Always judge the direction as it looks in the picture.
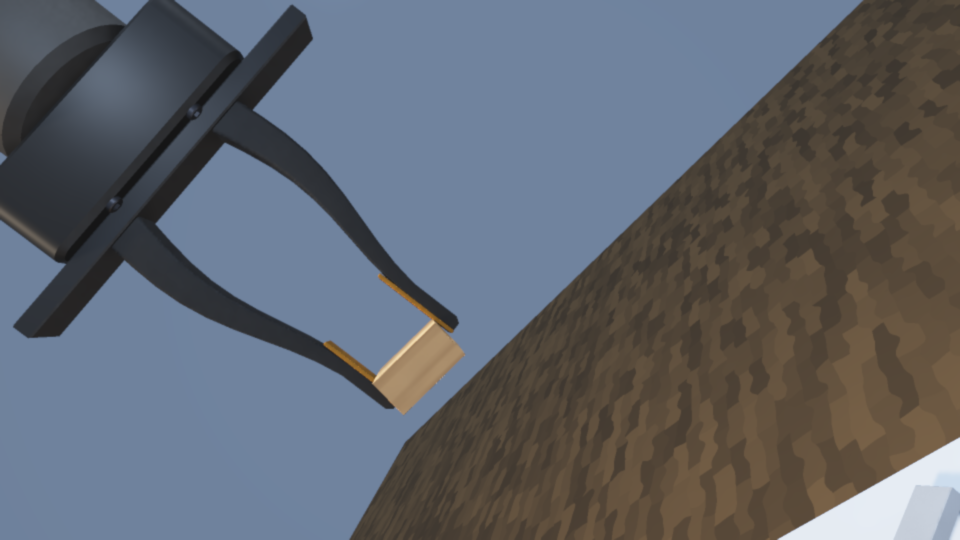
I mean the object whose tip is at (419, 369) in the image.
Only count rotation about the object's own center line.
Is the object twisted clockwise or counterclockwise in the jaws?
Clockwise
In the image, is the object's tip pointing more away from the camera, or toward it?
Toward
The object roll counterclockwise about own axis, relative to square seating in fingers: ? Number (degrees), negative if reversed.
-8
